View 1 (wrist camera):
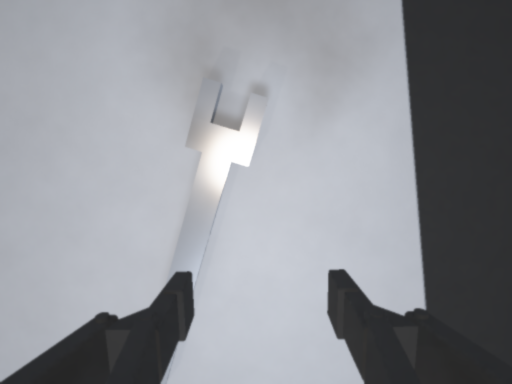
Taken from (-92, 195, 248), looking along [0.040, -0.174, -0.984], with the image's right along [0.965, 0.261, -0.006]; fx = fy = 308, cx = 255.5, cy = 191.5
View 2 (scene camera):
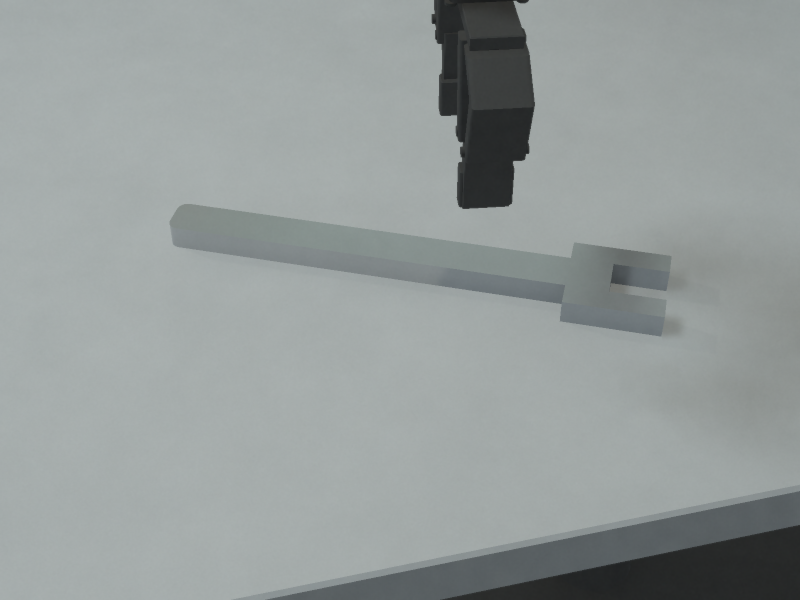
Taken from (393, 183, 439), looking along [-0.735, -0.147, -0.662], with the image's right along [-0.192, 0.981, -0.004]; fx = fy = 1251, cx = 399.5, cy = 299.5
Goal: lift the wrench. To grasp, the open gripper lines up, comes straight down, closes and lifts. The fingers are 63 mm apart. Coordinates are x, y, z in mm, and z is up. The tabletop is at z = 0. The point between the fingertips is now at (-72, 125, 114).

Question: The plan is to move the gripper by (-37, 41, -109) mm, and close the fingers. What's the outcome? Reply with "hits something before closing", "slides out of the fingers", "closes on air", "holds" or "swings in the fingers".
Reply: swings in the fingers
